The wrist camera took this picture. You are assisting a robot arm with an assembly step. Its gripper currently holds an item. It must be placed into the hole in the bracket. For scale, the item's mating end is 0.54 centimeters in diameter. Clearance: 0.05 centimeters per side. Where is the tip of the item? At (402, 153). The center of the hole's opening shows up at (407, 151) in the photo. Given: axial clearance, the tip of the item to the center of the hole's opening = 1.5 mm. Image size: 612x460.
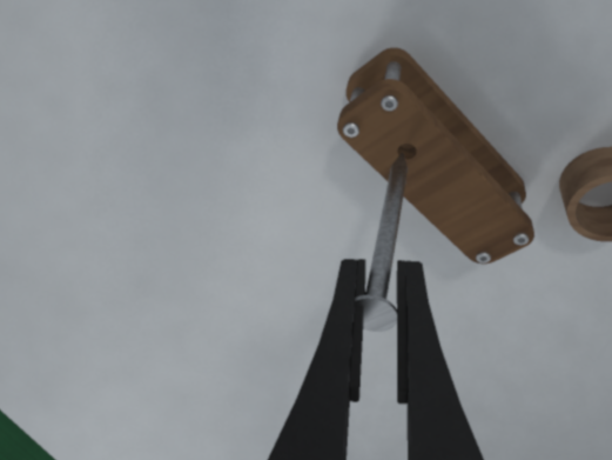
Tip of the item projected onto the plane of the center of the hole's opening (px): (402, 150)
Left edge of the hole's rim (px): (397, 150)
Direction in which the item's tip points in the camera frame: [0.16, -0.55, 0.82]
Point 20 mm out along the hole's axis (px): (404, 191)
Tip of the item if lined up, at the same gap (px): (406, 154)
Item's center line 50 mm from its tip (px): (381, 267)
